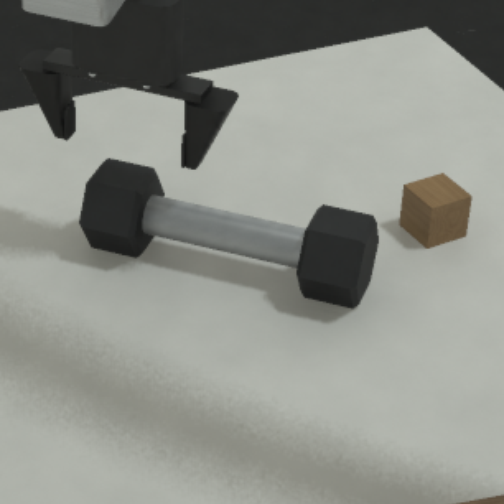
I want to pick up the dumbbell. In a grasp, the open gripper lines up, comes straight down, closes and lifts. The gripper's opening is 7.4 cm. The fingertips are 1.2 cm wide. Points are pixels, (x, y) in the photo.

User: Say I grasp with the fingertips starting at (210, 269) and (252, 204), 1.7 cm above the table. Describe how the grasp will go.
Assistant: It's held firmly, and lifts cleanly.
